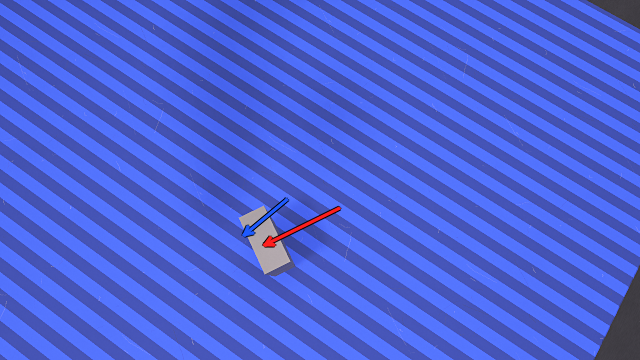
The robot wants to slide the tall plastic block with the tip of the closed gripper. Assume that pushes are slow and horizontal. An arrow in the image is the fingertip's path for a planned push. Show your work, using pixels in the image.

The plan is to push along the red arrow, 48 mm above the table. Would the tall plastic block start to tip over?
Center of mass: [270, 244]
Path: [339, 208] to [265, 244]
The push is 48 mm up, and the edge of the base is 9 mm past the center of mass.
Tipping takes table friction over about 0.2, and most tables have more.
Answer: Yes.
